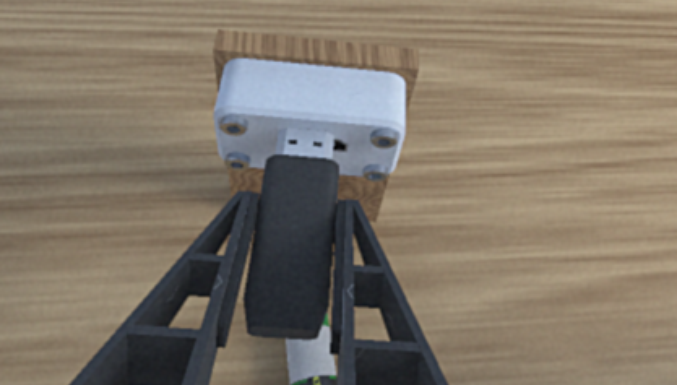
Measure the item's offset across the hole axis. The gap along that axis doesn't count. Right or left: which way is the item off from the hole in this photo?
It's off to the left.

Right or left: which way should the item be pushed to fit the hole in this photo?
It should be pushed to the right.

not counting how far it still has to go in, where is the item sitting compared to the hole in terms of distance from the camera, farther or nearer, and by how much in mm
nearer, 4.6 mm

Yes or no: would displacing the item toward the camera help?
No
